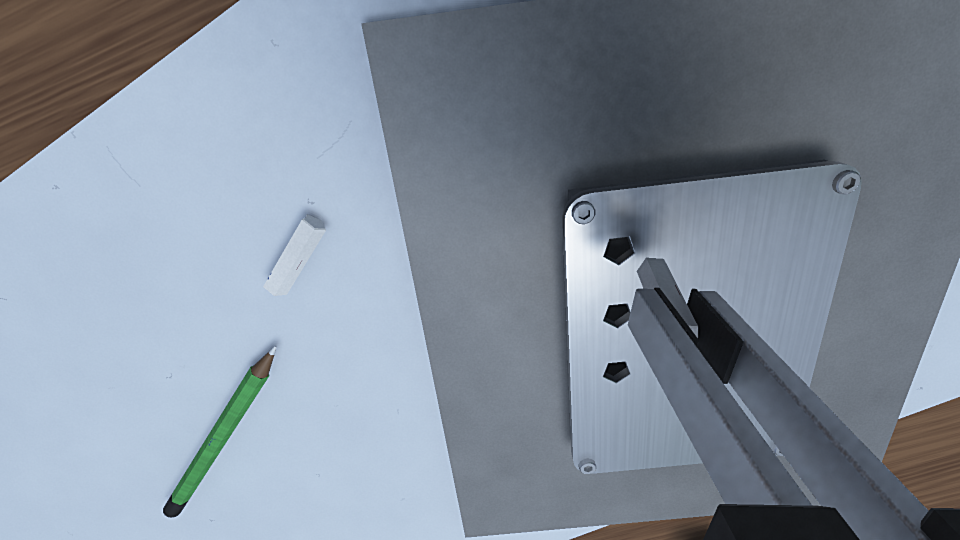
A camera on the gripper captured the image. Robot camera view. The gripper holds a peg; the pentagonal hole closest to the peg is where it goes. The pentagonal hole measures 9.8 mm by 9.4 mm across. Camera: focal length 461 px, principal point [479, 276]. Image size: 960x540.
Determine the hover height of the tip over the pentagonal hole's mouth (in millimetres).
10.2 mm

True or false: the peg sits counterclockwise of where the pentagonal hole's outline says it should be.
False.

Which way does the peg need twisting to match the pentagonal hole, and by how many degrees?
Counterclockwise, 10°

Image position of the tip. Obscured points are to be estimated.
[651, 267]

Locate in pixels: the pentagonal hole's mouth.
[619, 250]

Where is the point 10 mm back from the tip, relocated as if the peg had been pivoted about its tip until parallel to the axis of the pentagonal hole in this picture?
[664, 283]

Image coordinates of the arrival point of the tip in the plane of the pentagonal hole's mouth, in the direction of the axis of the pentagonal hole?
[640, 253]

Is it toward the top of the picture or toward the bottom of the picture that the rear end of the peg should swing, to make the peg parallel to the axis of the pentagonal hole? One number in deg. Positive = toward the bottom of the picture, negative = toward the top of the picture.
-8

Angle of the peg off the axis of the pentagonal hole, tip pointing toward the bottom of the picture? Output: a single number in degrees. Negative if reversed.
-8

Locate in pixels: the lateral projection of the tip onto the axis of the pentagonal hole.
[629, 264]

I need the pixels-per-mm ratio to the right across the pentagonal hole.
3.2

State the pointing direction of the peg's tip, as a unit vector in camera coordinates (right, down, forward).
[0.06, -0.56, 0.82]

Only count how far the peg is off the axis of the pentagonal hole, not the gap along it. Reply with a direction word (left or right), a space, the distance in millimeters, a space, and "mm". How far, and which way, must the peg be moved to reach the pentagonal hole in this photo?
left 6.8 mm

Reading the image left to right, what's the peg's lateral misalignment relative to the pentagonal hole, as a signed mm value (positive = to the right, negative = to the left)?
+6.8 mm

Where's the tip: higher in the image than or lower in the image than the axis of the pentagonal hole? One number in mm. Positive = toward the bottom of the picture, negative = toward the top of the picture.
1.2

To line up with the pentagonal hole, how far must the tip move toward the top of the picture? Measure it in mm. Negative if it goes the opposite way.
1.2
